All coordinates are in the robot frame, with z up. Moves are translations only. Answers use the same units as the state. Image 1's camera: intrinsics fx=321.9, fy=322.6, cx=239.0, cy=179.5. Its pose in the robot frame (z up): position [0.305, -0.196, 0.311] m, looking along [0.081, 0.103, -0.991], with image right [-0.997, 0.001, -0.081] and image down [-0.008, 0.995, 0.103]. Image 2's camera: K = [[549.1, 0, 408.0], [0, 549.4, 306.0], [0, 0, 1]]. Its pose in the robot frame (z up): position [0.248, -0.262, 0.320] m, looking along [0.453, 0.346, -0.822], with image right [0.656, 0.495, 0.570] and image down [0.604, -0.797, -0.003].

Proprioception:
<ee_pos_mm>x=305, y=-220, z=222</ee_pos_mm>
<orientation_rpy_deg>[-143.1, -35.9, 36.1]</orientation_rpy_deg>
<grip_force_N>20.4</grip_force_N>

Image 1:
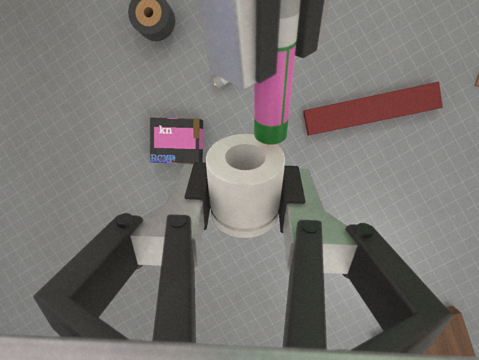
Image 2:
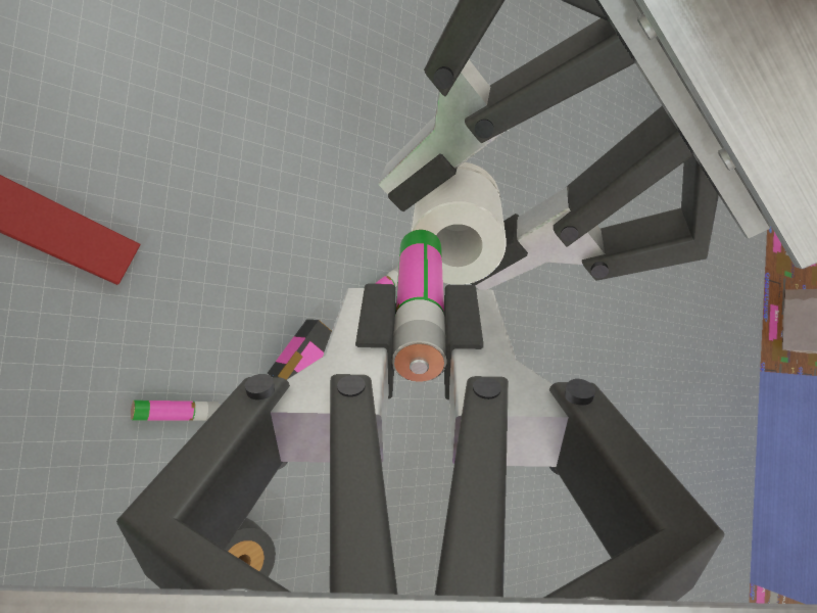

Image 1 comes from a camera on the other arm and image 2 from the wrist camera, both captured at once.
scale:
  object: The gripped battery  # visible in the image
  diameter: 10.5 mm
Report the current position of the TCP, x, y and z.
x=305, y=-220, z=222
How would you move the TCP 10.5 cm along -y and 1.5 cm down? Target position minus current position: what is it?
x=0, y=-105, z=-15
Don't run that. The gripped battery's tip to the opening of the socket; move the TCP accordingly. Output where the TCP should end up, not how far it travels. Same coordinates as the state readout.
x=313, y=-213, z=224
